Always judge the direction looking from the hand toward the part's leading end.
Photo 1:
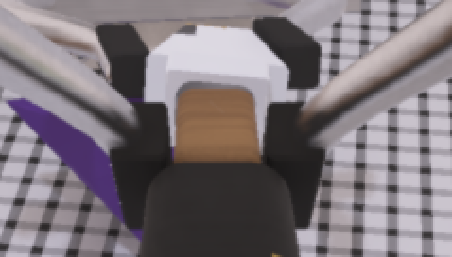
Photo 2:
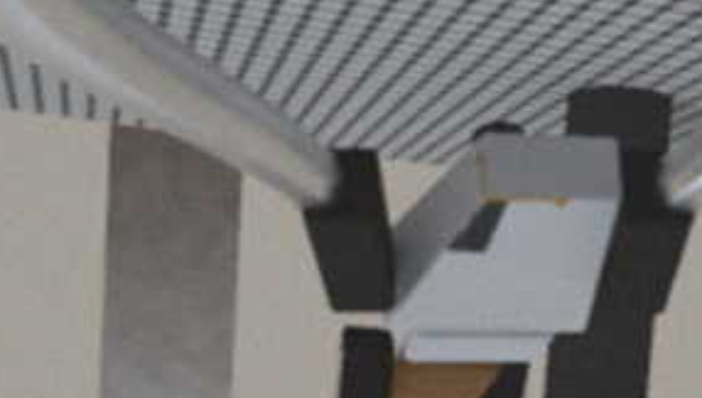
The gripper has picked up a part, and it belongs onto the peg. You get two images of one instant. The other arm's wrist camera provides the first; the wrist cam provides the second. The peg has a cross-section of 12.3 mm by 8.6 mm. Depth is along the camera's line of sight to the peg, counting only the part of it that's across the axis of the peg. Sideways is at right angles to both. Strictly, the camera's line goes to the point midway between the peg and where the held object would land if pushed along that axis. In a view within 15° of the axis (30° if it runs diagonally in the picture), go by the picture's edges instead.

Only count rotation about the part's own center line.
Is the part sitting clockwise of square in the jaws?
no
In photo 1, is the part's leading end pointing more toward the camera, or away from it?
toward
